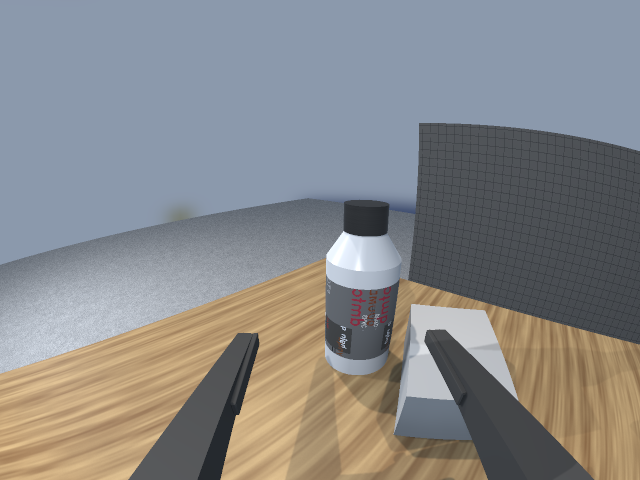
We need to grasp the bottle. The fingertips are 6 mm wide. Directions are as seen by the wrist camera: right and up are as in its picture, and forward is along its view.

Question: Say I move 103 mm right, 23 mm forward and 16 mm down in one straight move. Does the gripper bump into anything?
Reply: No.

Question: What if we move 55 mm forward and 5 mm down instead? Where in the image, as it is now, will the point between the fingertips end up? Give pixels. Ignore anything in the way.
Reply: (336, 314)

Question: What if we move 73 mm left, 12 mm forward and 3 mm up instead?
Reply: (183, 315)
